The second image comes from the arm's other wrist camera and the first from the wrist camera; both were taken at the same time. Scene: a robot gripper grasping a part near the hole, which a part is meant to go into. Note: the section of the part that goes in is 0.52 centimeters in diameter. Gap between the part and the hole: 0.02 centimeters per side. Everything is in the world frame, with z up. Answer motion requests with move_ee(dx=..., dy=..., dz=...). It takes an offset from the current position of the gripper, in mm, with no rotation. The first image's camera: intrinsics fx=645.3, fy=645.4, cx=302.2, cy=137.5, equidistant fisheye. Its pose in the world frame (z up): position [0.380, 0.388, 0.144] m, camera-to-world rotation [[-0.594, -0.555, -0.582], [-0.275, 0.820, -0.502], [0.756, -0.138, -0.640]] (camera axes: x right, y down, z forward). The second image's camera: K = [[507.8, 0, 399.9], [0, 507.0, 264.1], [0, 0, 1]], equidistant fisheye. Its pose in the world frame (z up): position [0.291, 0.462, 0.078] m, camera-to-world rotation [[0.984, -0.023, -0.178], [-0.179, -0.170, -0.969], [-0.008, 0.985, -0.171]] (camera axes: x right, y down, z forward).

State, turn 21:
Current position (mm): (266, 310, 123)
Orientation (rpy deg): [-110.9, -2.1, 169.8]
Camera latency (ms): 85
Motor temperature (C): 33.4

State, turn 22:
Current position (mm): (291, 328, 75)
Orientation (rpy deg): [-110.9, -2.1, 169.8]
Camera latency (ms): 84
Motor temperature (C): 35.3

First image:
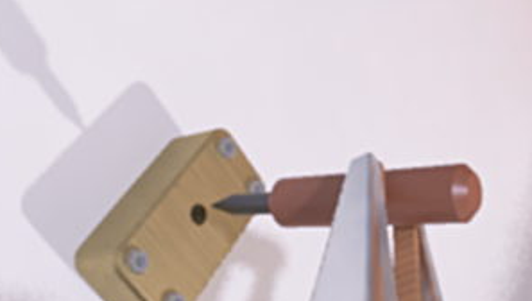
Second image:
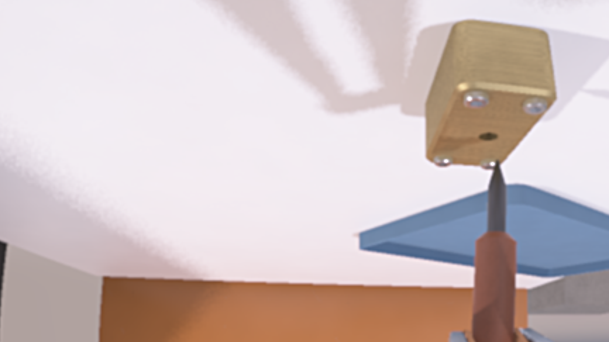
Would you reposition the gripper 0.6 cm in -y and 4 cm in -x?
move_ee(dx=-40, dy=-6, dz=0)

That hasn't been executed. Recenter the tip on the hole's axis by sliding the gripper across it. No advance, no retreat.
move_ee(dx=-2, dy=1, dz=0)

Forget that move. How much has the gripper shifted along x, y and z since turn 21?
(25, 18, -48)
